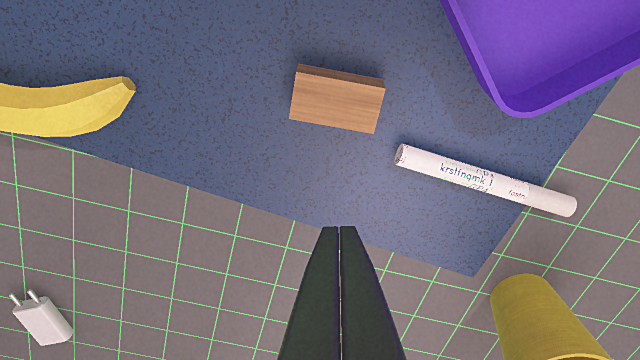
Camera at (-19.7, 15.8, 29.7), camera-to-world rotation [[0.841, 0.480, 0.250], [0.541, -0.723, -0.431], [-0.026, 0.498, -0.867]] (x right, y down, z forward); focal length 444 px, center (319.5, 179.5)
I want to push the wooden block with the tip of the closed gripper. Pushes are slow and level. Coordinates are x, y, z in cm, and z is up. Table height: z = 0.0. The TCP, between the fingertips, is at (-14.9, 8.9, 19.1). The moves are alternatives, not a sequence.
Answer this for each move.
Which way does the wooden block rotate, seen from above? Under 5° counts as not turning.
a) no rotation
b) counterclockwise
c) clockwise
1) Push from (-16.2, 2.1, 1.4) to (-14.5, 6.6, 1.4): c
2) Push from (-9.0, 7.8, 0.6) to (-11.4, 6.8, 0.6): c
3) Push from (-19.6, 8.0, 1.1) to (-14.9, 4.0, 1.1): b
